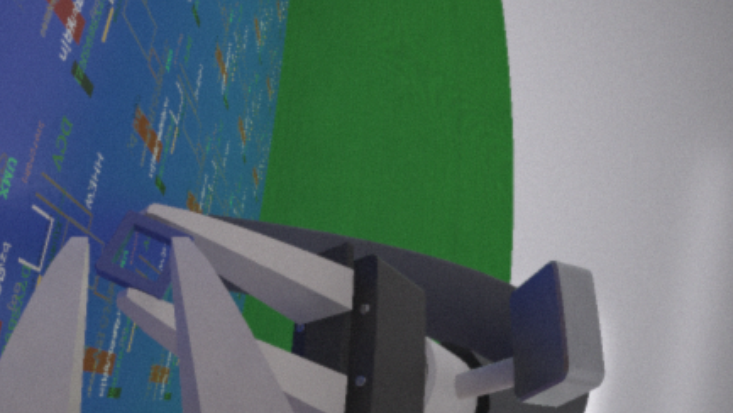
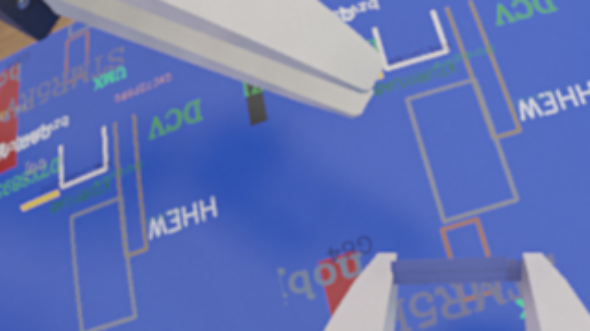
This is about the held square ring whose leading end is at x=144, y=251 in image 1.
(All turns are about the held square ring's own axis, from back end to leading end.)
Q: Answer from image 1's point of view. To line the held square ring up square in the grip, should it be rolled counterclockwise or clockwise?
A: counterclockwise
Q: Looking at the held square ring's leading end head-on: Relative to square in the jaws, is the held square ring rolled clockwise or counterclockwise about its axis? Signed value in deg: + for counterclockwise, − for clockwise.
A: -15
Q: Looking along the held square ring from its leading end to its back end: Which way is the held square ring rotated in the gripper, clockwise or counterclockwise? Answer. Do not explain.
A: clockwise
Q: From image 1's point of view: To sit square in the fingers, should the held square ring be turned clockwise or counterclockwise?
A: counterclockwise
